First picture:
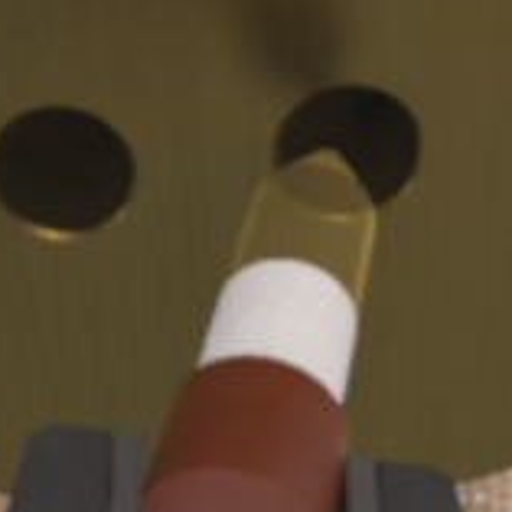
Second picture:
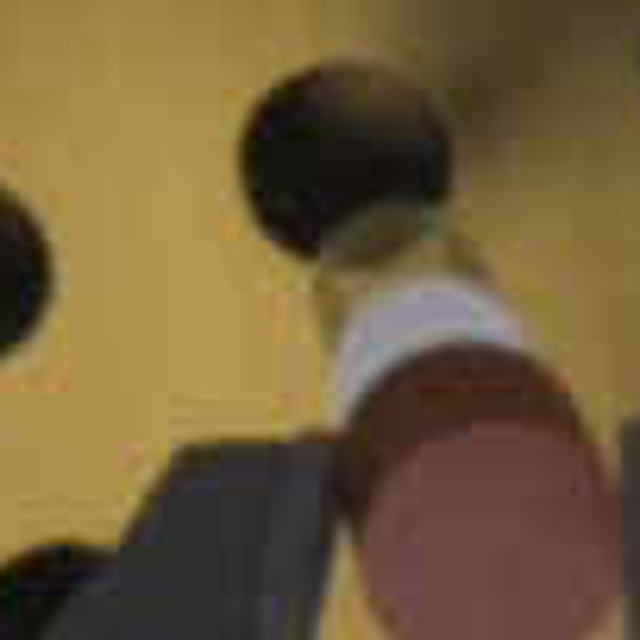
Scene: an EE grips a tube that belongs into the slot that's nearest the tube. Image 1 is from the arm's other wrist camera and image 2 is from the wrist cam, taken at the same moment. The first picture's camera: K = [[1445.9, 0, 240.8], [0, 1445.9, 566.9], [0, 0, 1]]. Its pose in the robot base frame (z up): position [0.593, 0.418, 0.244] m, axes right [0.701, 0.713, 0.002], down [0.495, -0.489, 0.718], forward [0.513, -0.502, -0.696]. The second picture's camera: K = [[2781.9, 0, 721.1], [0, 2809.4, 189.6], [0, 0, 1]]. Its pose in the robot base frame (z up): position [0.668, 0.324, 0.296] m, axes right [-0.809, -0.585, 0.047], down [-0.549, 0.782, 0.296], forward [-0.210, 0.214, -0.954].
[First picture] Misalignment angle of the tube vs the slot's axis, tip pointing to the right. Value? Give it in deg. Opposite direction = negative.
10
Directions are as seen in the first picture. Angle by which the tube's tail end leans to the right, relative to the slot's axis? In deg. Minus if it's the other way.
-10
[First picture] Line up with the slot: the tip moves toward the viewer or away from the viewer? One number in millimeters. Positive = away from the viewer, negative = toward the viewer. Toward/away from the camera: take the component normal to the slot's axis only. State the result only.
3.5
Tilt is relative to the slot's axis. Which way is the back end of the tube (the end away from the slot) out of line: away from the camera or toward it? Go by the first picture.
Toward it
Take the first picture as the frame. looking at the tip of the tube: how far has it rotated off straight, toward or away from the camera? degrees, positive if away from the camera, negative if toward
+2°
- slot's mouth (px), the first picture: (348, 155)
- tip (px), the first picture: (327, 163)
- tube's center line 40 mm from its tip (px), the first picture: (251, 453)
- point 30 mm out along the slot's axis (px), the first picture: (368, 352)
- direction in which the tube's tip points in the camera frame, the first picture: [0.17, -0.70, 0.70]
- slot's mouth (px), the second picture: (344, 168)
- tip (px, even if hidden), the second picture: (383, 242)
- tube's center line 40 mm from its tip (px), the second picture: (469, 481)
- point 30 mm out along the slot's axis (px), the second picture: (299, 329)
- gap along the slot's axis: 6.9 mm
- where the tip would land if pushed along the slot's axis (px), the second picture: (391, 209)
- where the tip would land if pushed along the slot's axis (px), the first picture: (323, 123)
